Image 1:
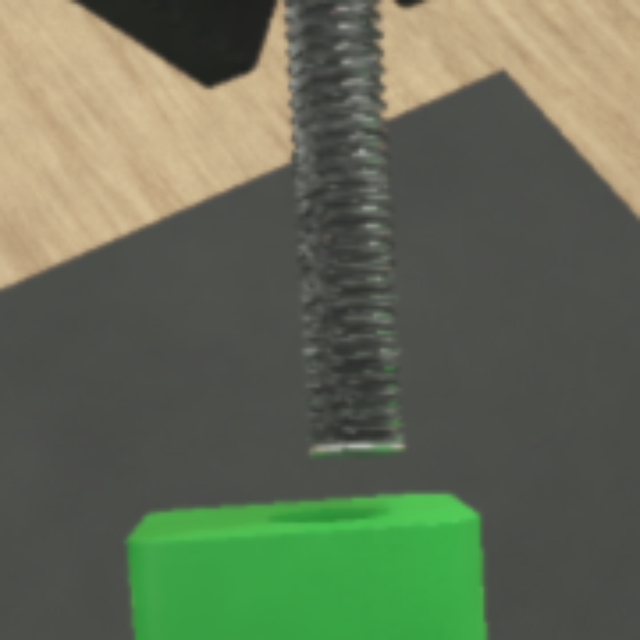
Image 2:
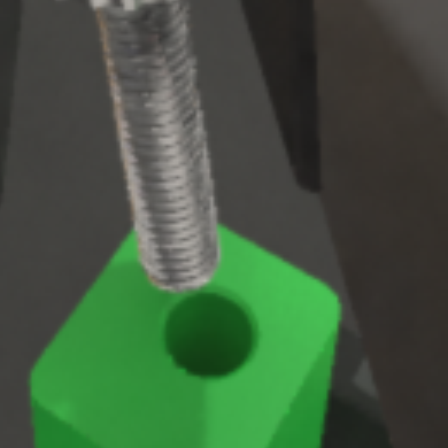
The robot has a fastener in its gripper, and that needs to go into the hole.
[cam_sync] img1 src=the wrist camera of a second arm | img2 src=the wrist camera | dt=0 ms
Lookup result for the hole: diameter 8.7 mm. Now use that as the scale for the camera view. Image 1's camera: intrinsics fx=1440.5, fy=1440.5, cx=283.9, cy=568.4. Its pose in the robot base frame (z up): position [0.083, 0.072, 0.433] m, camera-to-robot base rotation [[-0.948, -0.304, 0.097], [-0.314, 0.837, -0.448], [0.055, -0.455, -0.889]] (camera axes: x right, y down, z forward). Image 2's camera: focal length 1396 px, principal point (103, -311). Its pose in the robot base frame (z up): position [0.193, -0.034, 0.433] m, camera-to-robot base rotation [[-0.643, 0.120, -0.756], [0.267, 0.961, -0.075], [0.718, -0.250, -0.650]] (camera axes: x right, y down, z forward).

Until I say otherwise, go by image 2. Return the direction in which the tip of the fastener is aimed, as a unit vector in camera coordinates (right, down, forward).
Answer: [0.13, 0.86, 0.50]
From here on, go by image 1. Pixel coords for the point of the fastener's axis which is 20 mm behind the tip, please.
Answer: (343, 204)
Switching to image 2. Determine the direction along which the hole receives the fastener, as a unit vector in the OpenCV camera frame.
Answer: [0.01, 0.81, 0.58]
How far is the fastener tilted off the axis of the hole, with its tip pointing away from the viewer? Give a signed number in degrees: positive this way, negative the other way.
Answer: -4.8
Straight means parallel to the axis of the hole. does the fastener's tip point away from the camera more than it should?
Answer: no
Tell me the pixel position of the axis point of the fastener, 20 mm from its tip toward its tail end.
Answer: (158, 115)
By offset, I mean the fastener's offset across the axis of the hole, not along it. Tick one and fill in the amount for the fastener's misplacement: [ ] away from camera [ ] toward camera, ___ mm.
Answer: Away from camera, 5 mm
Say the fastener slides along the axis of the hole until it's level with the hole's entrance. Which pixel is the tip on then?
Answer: (180, 283)
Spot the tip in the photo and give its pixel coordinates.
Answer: (180, 259)
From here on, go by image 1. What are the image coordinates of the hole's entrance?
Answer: (328, 515)
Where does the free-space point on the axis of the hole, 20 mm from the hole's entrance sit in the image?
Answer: (311, 248)
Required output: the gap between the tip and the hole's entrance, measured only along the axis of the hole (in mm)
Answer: 4
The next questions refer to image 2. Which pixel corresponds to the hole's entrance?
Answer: (208, 330)
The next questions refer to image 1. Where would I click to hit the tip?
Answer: (356, 454)
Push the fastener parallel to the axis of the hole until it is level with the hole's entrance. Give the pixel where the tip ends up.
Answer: (359, 506)
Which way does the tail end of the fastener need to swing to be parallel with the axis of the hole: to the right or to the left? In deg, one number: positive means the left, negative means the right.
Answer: 0.4
